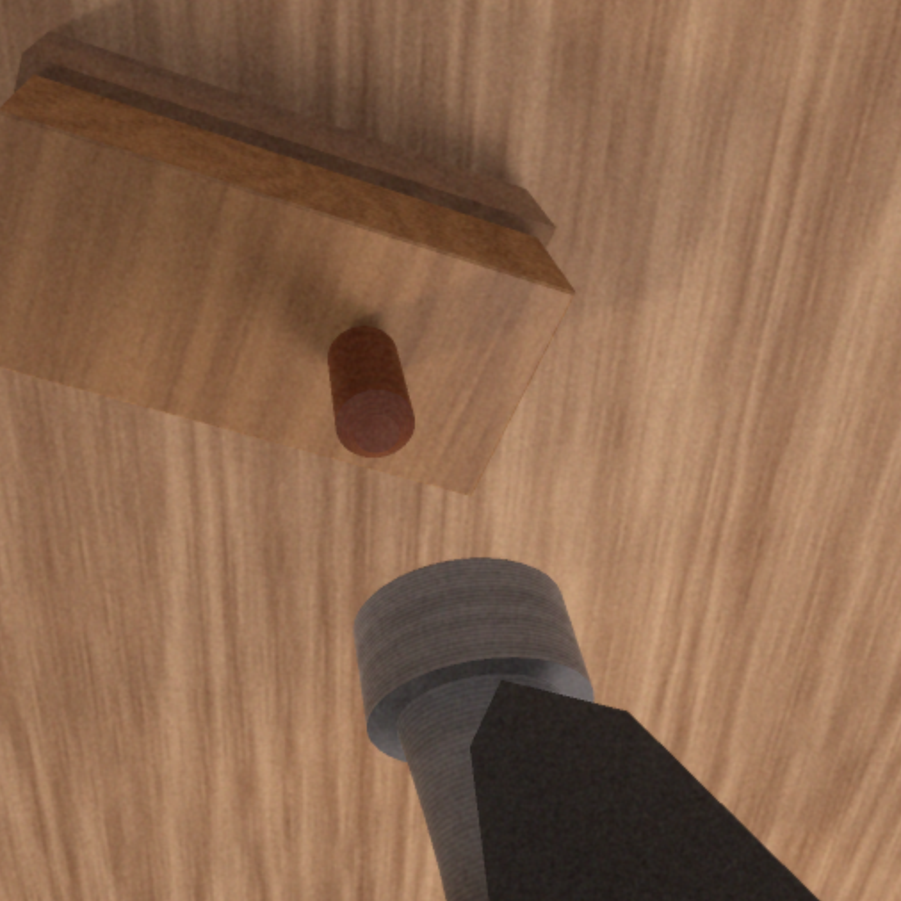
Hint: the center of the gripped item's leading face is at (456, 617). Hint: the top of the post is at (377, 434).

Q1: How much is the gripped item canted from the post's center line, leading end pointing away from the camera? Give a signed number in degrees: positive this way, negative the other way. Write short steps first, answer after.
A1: If it were straight, the gripped item would be seen about 44° from end-on
It's seen about 60° from end-on
Its rear end leans 60 - 44 = 16° farther from the camera, so its leading end points closer to the camera
So: -16
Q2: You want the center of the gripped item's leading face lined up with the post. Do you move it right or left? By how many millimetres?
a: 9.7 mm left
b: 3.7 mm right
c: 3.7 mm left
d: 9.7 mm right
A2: c
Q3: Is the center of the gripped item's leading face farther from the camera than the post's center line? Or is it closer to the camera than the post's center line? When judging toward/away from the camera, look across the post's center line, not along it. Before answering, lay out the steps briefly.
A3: Leading end at (456, 617), post at (377, 434)
Gap along the axis ≈ 23.2 mm
Pushed straight on, it lands at (419, 464)
Its miss has a component of 38.7 px farther from the camera
Scale that way ≈ 7.83 px/mm
Offset = 38.7 / 7.83 = 4.9 mm
So: Farther
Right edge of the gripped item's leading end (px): (561, 597)
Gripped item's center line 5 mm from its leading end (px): (469, 670)
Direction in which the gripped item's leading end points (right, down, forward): [-0.07, -0.67, 0.74]
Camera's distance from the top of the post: 10.3 cm
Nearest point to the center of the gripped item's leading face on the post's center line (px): (405, 582)
